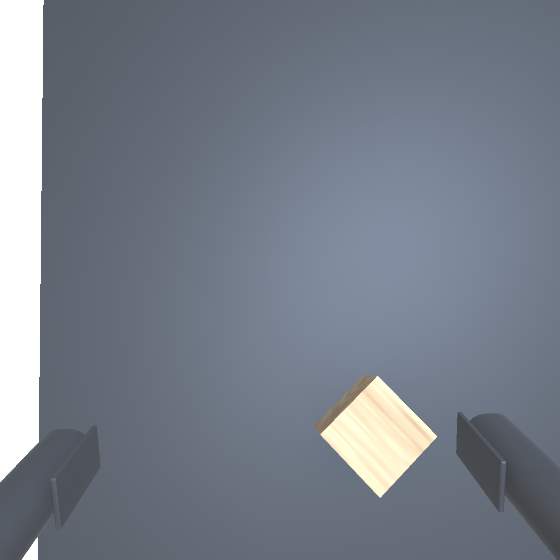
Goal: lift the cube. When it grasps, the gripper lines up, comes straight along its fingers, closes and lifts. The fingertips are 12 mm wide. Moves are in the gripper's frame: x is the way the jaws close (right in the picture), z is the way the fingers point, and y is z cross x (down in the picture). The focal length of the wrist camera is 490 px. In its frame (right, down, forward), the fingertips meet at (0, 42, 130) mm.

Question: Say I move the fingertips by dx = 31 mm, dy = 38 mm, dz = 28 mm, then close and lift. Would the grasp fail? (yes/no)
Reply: yes

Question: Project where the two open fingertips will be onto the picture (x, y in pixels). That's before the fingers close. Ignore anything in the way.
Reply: (232, 506) and (514, 495)

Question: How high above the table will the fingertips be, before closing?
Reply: 8 mm
